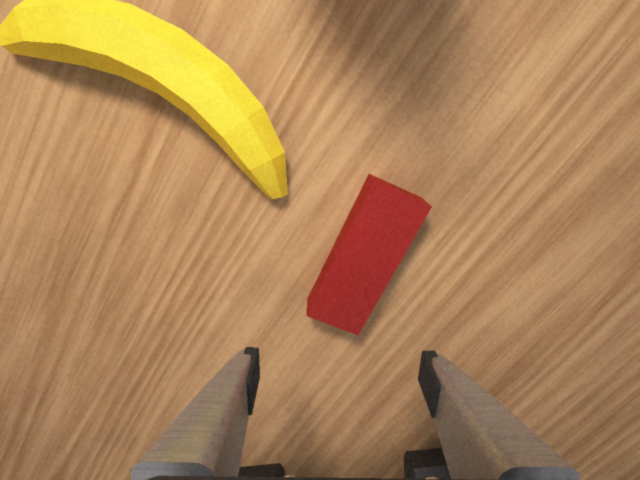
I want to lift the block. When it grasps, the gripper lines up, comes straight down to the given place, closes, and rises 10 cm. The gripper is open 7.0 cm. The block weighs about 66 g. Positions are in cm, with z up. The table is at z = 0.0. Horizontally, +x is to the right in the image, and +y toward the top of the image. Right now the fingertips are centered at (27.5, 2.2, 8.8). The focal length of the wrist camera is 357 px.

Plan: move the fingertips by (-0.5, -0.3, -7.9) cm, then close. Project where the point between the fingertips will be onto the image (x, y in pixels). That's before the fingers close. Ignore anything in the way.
(324, 284)

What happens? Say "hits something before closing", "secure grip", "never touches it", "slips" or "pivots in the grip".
hits something before closing

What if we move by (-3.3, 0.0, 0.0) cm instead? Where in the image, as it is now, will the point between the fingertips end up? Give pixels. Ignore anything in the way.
(263, 364)

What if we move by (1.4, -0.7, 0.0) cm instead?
(370, 375)

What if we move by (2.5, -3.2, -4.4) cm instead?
(376, 357)

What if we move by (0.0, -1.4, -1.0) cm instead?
(338, 372)

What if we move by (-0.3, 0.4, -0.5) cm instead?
(332, 348)

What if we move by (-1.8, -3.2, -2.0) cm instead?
(302, 387)

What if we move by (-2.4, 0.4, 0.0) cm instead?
(284, 355)

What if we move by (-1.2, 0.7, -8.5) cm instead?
(313, 266)
